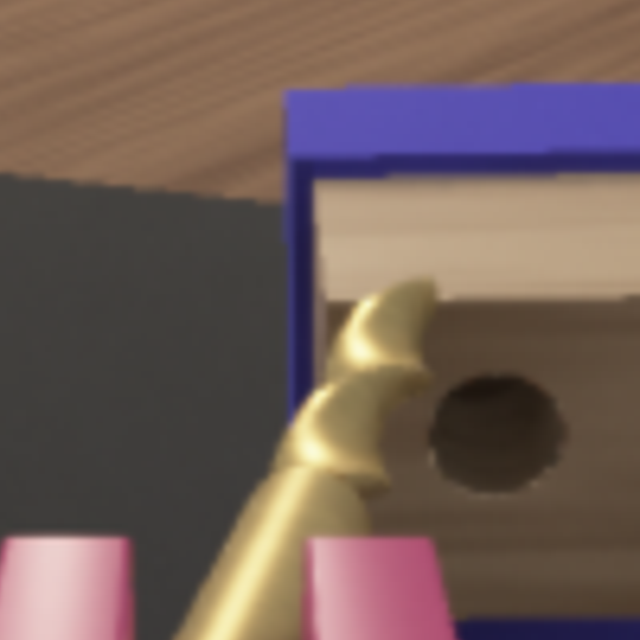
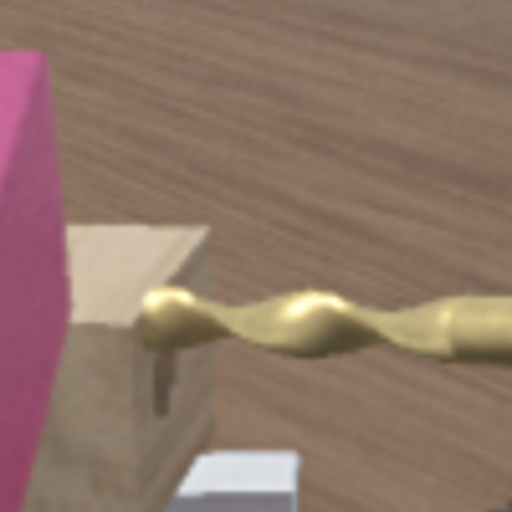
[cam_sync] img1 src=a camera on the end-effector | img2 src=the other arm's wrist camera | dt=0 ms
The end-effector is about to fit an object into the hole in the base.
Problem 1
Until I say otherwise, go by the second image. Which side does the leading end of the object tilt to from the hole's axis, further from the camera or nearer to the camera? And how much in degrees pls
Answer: Further, 13.1 degrees
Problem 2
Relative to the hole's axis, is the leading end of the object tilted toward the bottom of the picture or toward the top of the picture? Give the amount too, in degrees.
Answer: Up, 0.4 degrees
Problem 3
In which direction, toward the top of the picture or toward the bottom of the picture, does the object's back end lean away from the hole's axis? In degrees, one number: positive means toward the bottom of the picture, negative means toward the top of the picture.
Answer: 0.4
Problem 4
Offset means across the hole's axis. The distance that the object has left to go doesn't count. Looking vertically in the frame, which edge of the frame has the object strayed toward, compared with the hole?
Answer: The top edge
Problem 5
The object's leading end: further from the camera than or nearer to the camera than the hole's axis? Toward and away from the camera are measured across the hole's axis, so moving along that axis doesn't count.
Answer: Nearer
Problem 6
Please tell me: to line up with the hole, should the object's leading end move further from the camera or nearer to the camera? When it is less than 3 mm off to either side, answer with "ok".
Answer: Further
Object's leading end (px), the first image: [405, 318]
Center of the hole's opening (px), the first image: [496, 436]
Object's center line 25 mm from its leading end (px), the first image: [351, 432]
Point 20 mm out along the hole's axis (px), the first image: [523, 554]
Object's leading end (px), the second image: [150, 318]
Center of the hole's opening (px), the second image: [164, 379]
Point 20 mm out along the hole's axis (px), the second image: [319, 385]
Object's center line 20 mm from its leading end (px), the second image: [297, 323]
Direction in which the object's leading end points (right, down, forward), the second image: [-0.94, 0.02, 0.35]
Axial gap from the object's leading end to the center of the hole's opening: 0.6 mm
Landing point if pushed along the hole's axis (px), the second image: [145, 317]
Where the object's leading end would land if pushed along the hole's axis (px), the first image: [405, 315]
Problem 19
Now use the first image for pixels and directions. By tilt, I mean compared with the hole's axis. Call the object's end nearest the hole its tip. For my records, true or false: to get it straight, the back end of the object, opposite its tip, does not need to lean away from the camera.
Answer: False
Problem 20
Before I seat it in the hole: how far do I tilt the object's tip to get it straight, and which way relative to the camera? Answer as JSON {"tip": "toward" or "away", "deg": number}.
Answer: {"tip": "toward", "deg": 6.7}
